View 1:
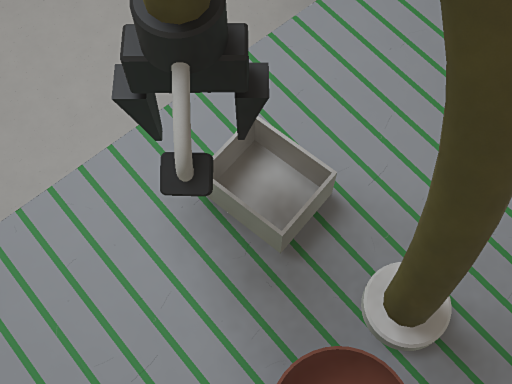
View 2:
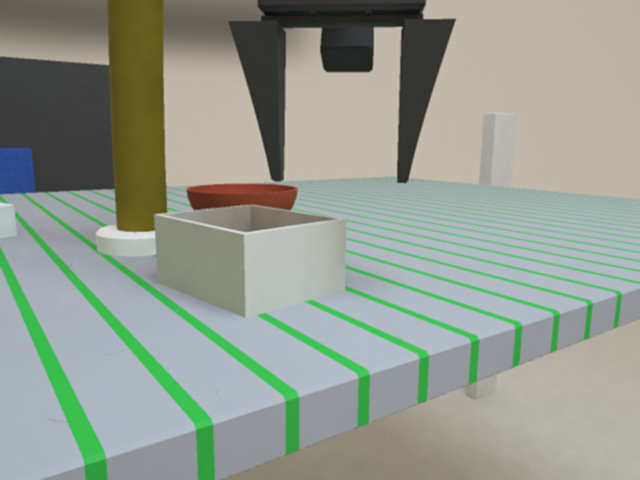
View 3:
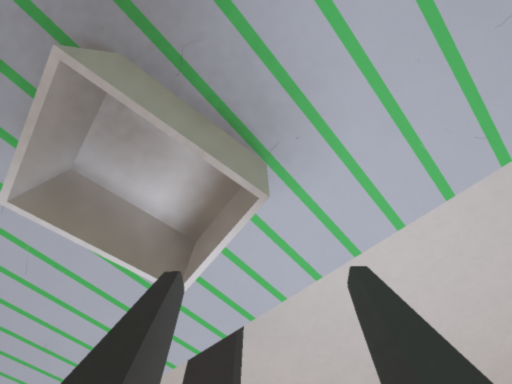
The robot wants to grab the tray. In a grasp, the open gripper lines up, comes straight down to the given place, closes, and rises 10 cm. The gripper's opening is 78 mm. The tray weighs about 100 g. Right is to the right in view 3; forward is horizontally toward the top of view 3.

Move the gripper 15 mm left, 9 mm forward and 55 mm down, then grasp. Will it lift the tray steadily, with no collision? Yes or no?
Yes

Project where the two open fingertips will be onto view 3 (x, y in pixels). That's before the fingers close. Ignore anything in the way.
(181, 206) and (300, 202)
